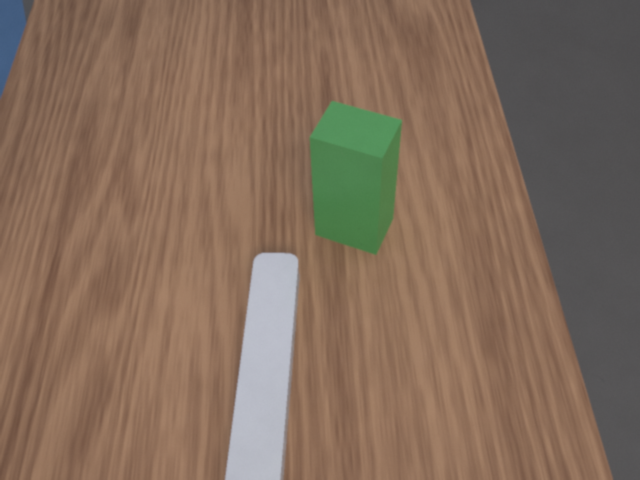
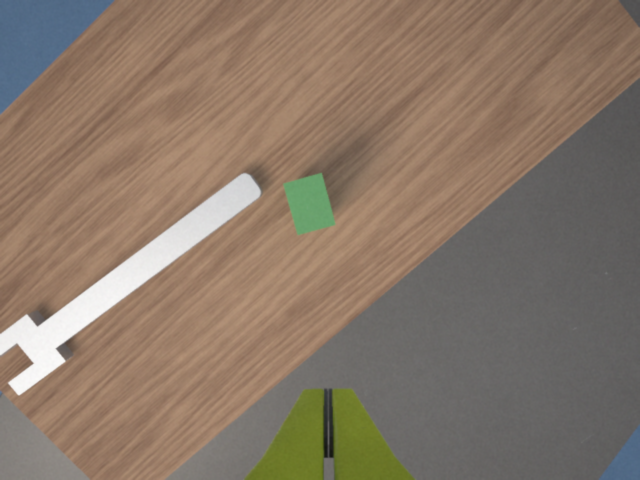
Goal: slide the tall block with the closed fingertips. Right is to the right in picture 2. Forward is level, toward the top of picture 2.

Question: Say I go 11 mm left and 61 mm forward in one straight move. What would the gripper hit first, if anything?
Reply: Nothing
